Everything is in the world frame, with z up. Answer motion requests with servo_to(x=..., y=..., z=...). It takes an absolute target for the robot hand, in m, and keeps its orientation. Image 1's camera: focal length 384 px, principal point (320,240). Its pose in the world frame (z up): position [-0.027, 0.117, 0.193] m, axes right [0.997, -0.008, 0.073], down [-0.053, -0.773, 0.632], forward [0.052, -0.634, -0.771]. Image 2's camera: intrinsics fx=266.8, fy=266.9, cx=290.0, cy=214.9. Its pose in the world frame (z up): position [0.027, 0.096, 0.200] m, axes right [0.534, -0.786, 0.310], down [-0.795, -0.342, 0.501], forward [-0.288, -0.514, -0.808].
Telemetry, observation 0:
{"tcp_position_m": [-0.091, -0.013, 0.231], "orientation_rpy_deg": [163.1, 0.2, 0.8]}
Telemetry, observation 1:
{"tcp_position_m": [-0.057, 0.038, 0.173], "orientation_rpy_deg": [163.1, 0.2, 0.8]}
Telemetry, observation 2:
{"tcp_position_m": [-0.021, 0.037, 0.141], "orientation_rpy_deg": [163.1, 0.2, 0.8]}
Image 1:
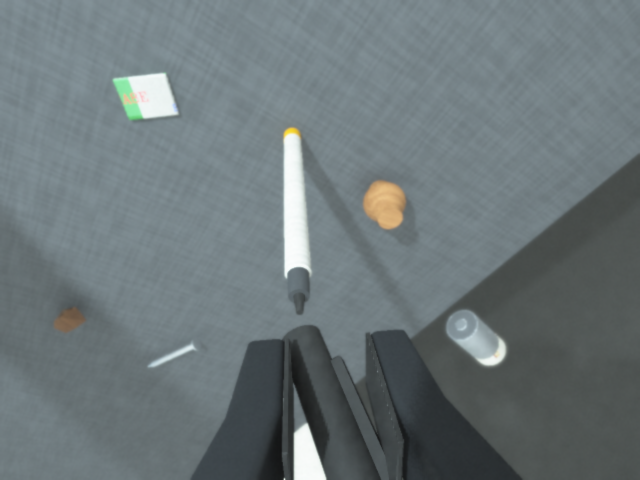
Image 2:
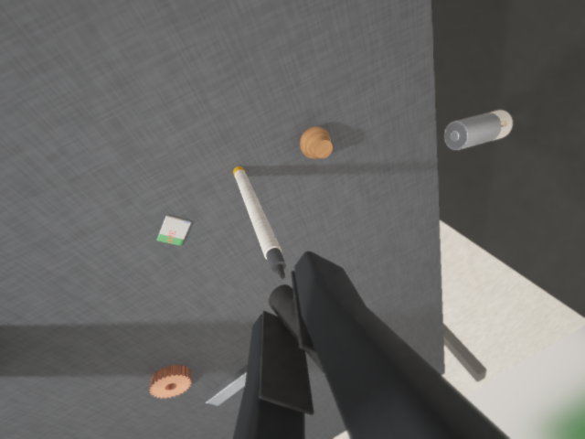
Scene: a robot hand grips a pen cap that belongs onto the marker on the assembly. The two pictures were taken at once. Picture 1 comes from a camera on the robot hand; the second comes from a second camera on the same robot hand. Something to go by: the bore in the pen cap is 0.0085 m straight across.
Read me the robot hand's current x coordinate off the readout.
-0.021 m
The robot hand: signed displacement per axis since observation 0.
[0.070, 0.050, -0.090]
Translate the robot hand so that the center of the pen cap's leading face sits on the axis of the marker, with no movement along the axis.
servo_to(x=-0.021, y=0.031, z=0.141)
